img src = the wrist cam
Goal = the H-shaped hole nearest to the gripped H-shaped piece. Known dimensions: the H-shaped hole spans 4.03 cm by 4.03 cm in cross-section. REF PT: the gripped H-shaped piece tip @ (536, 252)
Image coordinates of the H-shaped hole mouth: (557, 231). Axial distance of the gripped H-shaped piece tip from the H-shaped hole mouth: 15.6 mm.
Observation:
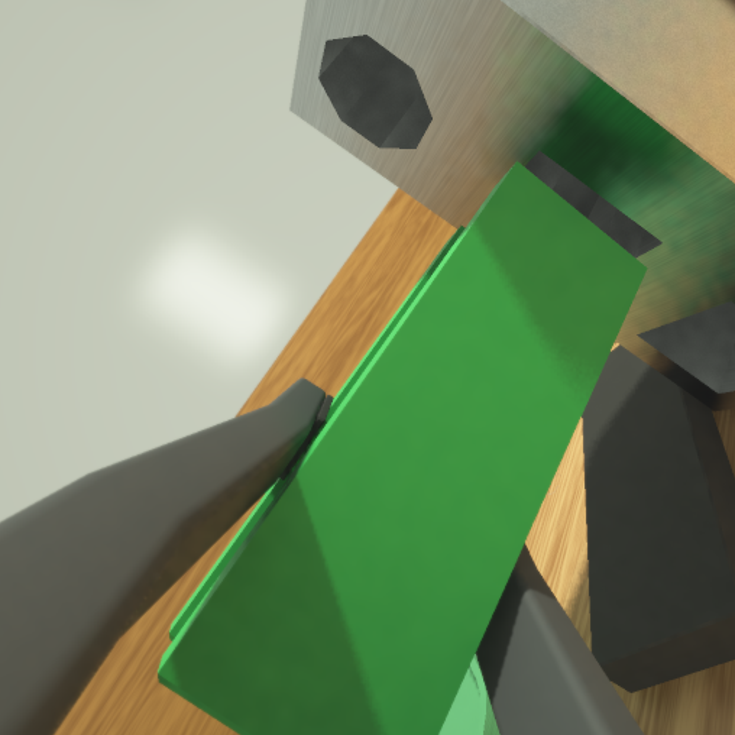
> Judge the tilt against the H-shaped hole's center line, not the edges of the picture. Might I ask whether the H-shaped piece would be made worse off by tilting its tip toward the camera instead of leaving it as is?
No

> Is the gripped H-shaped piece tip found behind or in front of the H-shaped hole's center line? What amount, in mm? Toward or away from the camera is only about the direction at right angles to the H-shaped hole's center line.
8.4 mm in front

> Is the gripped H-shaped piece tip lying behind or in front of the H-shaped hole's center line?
in front

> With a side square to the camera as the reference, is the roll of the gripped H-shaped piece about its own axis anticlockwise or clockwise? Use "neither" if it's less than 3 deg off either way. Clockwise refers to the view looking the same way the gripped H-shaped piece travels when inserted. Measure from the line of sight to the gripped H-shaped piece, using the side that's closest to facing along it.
clockwise

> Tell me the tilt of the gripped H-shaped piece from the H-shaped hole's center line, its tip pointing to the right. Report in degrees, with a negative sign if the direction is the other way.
2
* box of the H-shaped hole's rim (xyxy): [477, 155, 651, 289]
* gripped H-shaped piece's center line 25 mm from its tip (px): (496, 320)
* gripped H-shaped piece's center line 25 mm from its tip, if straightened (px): (497, 326)
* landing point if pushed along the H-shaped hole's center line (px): (558, 210)
